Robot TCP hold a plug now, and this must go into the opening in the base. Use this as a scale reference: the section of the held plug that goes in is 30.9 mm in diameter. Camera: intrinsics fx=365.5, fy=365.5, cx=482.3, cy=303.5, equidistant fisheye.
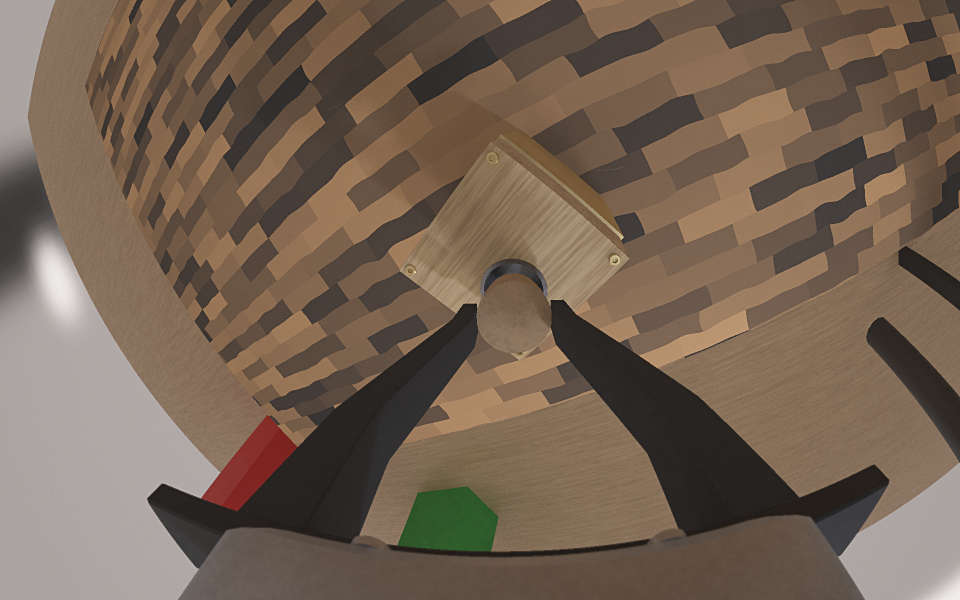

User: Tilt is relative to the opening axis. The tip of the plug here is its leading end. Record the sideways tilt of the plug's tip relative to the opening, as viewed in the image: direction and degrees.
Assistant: Left, 5°

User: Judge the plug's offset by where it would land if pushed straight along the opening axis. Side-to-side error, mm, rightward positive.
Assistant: 1 mm

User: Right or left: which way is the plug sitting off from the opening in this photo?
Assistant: right

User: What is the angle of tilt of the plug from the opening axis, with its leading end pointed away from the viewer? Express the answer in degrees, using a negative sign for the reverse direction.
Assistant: 13

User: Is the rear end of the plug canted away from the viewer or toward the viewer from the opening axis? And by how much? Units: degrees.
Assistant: 13 degrees toward

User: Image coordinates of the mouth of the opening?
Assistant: (513, 291)

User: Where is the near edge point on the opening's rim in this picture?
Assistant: (520, 264)

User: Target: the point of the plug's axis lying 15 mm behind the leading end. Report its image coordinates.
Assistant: (513, 308)

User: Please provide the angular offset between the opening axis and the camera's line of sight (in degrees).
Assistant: 27

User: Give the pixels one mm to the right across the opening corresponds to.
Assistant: 1.9

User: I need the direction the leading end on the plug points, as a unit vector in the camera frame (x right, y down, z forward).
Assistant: [0.07, -0.29, 0.95]

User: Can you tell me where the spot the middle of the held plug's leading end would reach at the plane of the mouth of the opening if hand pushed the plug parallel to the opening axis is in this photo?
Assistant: (515, 291)
